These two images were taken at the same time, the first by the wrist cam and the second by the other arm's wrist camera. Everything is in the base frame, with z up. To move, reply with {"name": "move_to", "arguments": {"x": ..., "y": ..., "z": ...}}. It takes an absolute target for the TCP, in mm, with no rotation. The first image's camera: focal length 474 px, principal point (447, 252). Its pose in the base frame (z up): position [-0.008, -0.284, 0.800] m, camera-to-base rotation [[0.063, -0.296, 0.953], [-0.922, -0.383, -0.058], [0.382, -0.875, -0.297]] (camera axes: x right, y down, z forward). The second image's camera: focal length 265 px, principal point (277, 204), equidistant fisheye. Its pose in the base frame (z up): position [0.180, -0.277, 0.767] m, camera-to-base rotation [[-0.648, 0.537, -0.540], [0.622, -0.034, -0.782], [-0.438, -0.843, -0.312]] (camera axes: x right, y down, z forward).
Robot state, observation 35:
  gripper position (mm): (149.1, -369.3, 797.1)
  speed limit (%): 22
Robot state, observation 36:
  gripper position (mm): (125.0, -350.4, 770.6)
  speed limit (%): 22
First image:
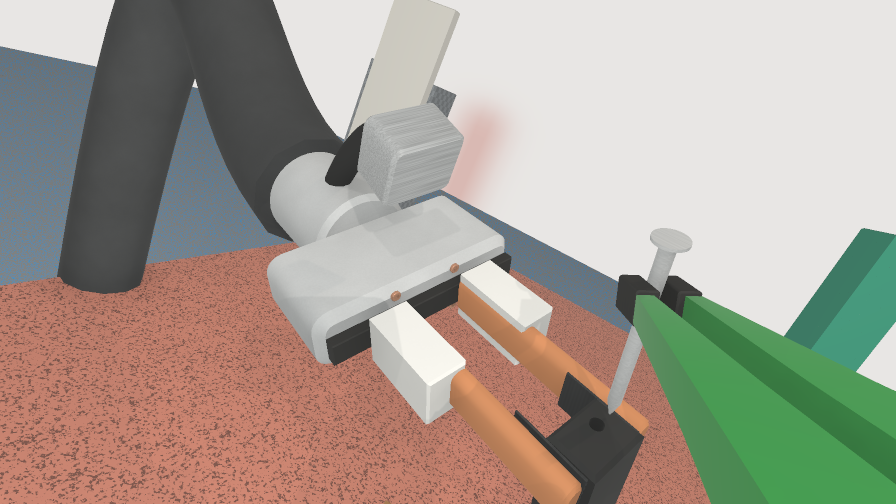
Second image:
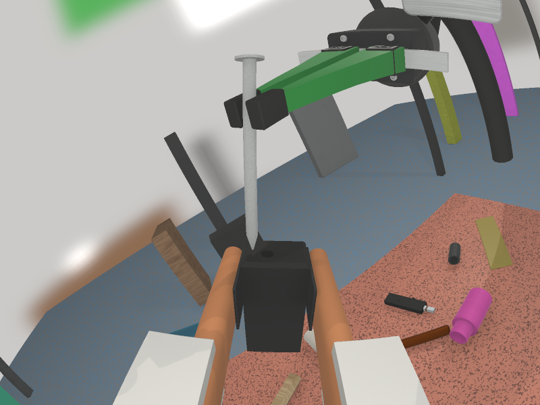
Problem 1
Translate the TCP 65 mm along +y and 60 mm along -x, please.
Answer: {"name": "move_to", "arguments": {"x": 65.0, "y": -285.4, "z": 770.6}}
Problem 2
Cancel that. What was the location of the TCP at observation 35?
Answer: (149.1, -369.3, 797.1)
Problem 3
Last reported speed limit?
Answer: 22%
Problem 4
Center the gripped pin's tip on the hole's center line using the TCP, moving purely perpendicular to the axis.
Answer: {"name": "move_to", "arguments": {"x": 121.5, "y": -346.3, "z": 767.8}}
